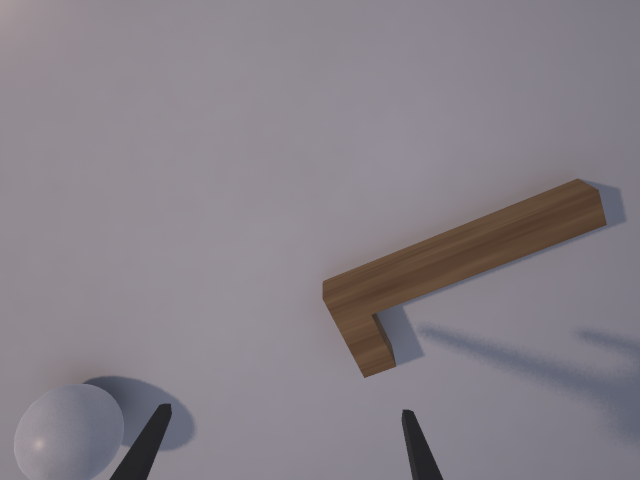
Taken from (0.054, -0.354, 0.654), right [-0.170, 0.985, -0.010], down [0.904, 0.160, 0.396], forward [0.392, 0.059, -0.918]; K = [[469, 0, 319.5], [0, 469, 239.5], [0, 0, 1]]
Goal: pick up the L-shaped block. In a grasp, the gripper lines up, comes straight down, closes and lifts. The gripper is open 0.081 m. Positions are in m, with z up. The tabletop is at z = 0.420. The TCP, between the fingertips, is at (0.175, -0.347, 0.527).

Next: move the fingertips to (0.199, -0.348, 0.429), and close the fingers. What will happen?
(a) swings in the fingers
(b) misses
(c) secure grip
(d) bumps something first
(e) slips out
d

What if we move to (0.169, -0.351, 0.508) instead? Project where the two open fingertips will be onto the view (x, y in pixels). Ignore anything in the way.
(176, 358) and (388, 363)

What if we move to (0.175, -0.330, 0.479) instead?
(241, 334) and (421, 339)
